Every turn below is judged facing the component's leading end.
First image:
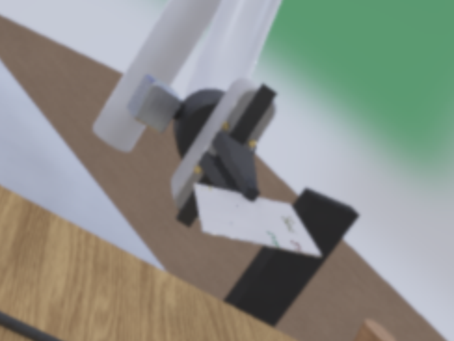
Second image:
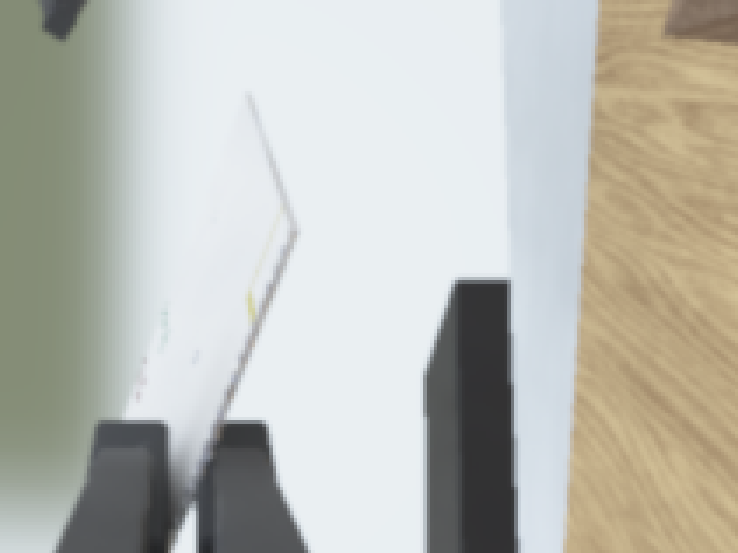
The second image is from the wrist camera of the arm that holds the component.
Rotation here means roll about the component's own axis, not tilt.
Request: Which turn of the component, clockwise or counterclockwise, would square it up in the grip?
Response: Clockwise
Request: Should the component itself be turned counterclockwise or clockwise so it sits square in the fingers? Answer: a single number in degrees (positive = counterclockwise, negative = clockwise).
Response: -20
